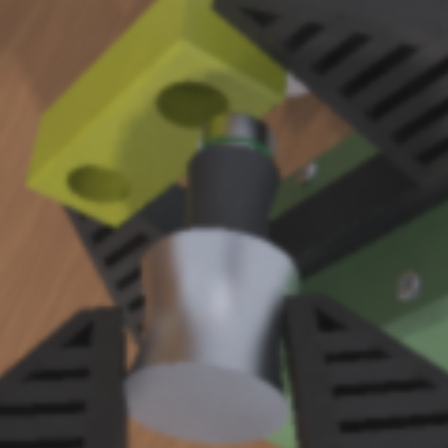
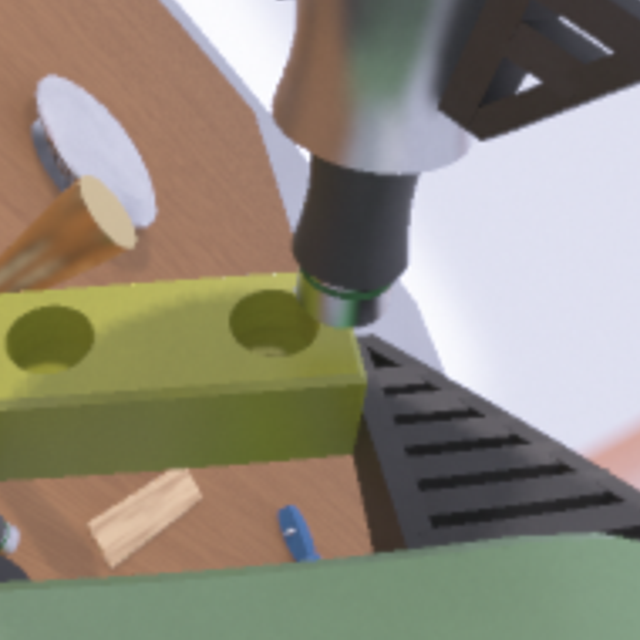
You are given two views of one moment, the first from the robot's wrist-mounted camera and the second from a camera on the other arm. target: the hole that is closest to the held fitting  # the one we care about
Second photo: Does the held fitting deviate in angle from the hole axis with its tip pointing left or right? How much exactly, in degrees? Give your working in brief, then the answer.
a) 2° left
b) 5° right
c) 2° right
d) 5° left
Tip at (342, 297)
30 mm back along its center line: (381, 59)
If it were straight, that would be at (370, 69)
The difference has a component of 11.4 px right
At about 10.9 px/mm, that's 11.4 / 10.9 = 1.0 mm
Its tail end leans asin(1.0 / 30) = 2° that way, so its tip points left
=> a

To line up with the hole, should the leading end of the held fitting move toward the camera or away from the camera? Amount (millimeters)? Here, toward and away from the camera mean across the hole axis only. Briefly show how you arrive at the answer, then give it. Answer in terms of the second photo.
The second photo: tip at (342, 297), hole at (274, 322)
The first photo: tip at (238, 138), hole at (192, 105)
Let g be the gap along the axis, d the offset away from the second photo's camera, and s the offset to the right in the second photo
s ≈ 7.6 mm
In the second photo it looks 3.3 mm out along the axis: 0.67 g + 0.74 d - 0.04 s = 3.3
In the first photo it looks 3.6 mm out along the axis: 0.77 g - 0.44 d - 0.46 s = 3.6
Solving: g = 7.9 mm, d = -2.3 mm
=> away, 2.3 mm

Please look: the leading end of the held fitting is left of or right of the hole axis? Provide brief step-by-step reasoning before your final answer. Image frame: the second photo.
Tip at (342, 297), hole at (274, 322)
Gap along the axis ≈ 7.9 mm
Pushed straight in, it lands at (335, 343)
Its miss has a component of 62.9 px right
Scale that way ≈ 8.32 px/mm
Offset = 62.9 / 8.32 = 7.6 mm
=> right

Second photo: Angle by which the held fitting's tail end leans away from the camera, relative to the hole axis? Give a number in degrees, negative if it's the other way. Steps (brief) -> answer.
Tip at (342, 297)
30 mm back along its center line: (381, 59)
If it were straight, that would be at (370, 69)
The difference has a component of 12.2 px away from the camera
At about 5.63 px/mm, that's 12.2 / 5.63 = 2.2 mm
Its tail end leans asin(2.2 / 30) = 4° that way, so its tip points toward the camera
=> 4
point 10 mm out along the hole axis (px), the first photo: (185, 159)
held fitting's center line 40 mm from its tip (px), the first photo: (205, 391)
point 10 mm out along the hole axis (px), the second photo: (278, 263)
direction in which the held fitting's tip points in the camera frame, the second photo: [0.00, 0.70, 0.71]
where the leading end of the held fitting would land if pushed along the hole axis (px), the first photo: (242, 95)

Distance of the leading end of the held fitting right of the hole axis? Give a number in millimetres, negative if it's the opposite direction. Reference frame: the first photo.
7.0

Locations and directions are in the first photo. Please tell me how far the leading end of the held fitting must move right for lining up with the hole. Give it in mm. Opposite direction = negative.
-7.0

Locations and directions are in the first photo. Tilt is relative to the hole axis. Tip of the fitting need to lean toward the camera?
Yes

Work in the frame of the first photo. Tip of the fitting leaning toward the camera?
No
